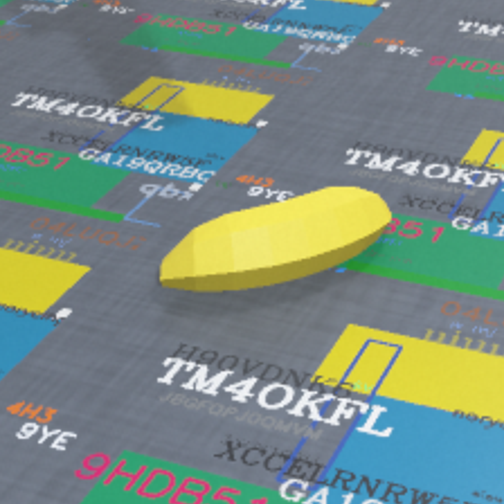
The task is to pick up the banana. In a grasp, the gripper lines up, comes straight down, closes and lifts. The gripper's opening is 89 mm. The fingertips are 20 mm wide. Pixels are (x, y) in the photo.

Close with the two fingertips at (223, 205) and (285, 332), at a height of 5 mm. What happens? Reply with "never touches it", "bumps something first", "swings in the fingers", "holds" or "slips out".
holds
